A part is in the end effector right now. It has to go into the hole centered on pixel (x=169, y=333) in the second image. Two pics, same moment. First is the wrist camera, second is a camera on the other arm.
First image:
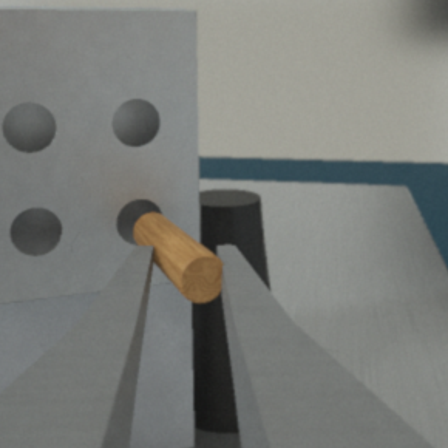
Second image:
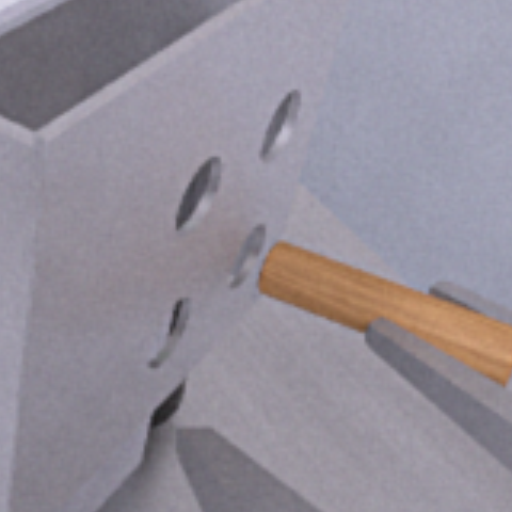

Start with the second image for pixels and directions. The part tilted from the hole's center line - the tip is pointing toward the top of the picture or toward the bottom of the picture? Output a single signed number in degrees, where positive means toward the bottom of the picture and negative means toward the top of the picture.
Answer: 5
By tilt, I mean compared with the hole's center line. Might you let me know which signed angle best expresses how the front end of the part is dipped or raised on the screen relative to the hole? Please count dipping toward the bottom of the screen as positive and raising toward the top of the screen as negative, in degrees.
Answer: +5°
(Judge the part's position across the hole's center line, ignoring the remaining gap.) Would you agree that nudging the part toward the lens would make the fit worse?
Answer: No
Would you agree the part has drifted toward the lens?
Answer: No
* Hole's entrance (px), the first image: [36, 231]
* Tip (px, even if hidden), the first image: [151, 230]
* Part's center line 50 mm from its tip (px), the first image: [203, 278]
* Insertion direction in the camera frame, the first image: [-0.29, -0.16, 0.94]
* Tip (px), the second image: [268, 265]
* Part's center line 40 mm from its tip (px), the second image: [462, 339]
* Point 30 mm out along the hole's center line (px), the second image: [316, 410]
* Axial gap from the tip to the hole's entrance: 0.39 cm
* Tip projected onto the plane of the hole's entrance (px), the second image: [252, 257]
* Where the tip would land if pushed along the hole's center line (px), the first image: [149, 227]
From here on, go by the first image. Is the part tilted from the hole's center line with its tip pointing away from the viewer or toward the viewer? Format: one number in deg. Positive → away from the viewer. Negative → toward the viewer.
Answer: 2
